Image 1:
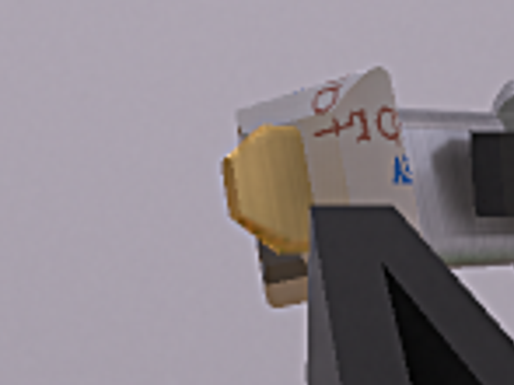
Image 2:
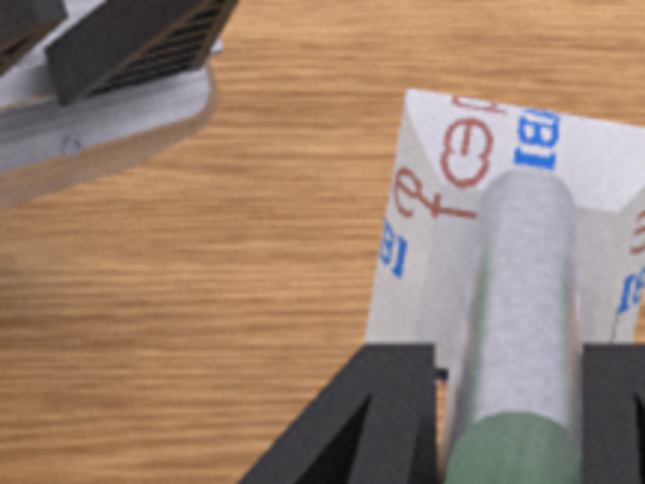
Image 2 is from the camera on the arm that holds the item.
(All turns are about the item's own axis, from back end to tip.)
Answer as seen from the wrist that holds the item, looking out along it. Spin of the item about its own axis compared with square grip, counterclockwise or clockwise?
clockwise
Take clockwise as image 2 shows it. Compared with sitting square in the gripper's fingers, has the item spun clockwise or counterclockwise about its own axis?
clockwise
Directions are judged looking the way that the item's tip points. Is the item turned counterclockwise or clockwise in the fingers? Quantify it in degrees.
11° clockwise
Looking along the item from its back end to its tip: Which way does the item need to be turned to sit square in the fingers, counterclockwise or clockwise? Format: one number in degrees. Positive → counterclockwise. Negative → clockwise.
11
